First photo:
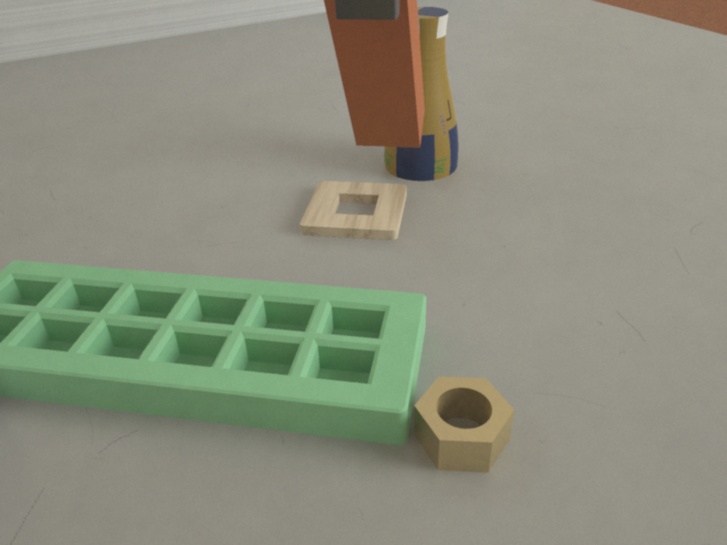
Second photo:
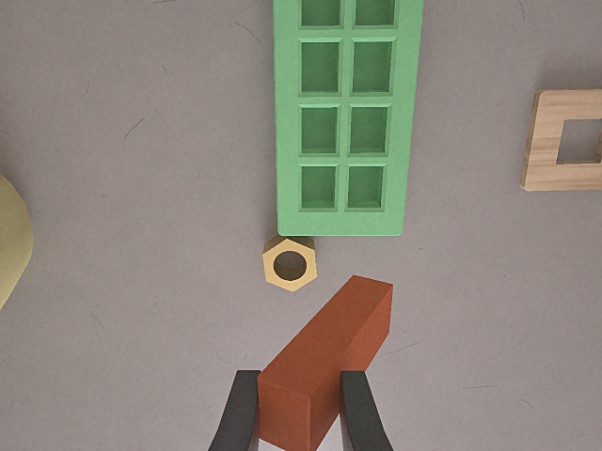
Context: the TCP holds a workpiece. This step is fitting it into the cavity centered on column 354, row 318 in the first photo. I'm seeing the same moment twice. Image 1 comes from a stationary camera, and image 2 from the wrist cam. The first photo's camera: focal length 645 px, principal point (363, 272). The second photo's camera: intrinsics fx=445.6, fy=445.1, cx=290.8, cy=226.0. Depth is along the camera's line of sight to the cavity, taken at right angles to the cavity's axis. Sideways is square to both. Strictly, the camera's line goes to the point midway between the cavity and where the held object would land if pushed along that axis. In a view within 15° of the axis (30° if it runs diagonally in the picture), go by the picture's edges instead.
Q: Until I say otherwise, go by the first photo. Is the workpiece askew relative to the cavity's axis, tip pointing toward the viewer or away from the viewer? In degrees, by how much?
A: away, 28 degrees
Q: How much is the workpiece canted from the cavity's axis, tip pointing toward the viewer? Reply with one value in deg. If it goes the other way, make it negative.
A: -28
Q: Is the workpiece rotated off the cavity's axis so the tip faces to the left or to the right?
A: right
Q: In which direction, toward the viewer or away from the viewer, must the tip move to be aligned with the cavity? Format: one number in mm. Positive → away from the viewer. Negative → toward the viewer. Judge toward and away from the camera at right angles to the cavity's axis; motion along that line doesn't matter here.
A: 13
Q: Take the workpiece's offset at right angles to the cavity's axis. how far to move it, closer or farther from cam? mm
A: farther, 13 mm
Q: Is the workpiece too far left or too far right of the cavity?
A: right
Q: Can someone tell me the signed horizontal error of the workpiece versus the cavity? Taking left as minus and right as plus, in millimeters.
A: +16 mm
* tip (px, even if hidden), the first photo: (390, 128)
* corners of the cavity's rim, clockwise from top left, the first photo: (331, 303), (385, 307), (378, 335), (321, 330)
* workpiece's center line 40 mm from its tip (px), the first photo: (377, 38)
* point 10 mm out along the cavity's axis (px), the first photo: (353, 300)
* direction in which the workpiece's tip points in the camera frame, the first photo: [0.13, 0.45, 0.88]
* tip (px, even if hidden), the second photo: (371, 303)
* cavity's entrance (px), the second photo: (365, 188)
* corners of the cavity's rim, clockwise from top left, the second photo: (349, 167), (384, 167), (381, 208), (347, 209)
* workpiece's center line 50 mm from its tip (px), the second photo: (314, 378)
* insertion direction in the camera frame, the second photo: [0.02, -0.37, 0.93]
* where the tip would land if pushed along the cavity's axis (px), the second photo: (348, 218)
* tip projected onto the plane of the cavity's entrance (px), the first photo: (392, 336)
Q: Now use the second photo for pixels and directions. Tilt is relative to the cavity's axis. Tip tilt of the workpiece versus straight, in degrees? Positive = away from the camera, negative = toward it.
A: +12°
